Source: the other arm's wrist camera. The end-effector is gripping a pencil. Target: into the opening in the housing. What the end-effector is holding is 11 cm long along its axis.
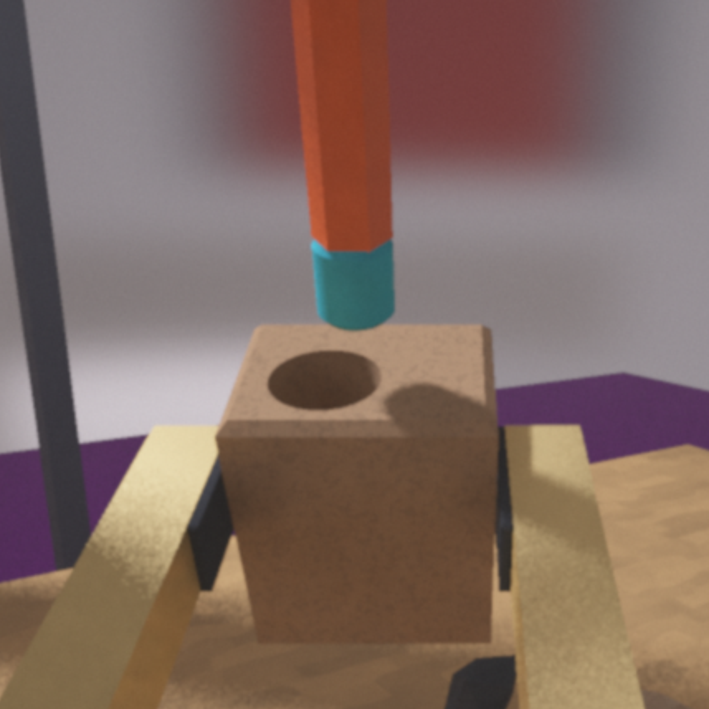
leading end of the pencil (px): (356, 316)
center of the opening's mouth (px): (324, 378)
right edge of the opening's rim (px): (381, 374)
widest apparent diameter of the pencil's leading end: 62 px
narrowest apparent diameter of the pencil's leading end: 29 px
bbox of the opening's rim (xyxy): [267, 350, 381, 410]
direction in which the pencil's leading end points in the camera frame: [-0.02, 0.79, 0.61]
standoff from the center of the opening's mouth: 9 mm
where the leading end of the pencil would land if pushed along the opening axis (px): (361, 377)
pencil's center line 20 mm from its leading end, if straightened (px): (344, 164)
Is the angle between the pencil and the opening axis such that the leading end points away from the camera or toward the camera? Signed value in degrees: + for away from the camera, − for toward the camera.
0
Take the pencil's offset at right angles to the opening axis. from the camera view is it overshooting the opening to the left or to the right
to the right
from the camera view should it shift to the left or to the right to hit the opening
to the left
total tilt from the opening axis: 1°
